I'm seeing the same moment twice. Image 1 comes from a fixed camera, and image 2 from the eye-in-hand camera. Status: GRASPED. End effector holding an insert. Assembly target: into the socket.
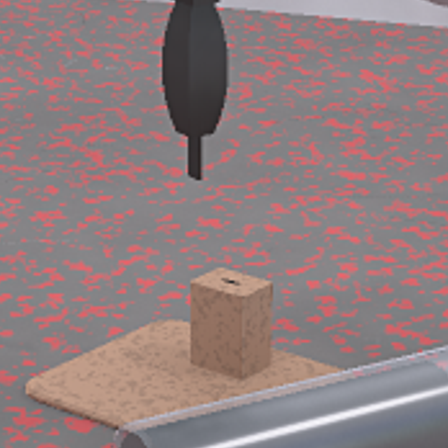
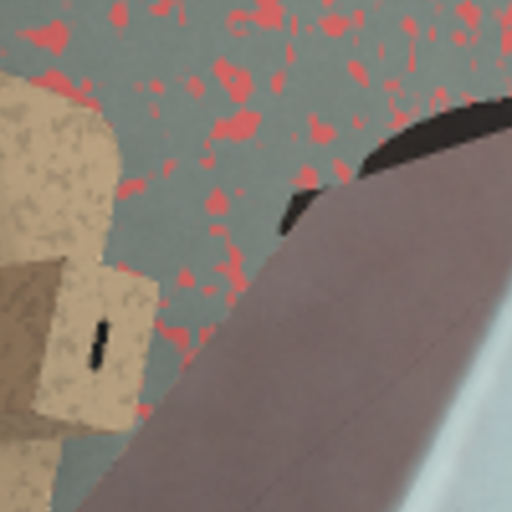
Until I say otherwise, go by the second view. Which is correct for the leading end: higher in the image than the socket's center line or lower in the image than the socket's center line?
higher
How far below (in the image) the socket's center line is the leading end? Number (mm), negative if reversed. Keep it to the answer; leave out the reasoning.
-10
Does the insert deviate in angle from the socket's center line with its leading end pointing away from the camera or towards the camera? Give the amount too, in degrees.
Unclear from this view: somewhere between 13° towards and 16° away. A closer look or another angle would help.
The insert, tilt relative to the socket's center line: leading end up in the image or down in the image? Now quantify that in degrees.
Can't tell exactly from this view: probably between 10° up and 19° down. A closer look or another angle would help.
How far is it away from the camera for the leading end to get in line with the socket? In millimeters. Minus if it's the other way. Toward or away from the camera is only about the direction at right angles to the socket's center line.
-4
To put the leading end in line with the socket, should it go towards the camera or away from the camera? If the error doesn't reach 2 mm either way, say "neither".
towards
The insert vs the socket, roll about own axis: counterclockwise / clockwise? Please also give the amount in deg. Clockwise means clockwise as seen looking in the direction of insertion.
Can't tell exactly from this view: somewhere between 28° clockwise and 0°. A closer look or another angle would help.
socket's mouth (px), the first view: [231, 282]
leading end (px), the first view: [194, 177]
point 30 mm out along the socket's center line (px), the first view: [232, 155]
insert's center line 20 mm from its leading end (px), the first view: [194, 93]
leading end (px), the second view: [289, 214]
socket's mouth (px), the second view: [99, 345]
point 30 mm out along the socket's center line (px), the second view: [327, 319]
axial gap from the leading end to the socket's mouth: 23 mm
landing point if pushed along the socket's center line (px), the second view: [124, 238]
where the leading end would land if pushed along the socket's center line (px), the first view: [194, 270]
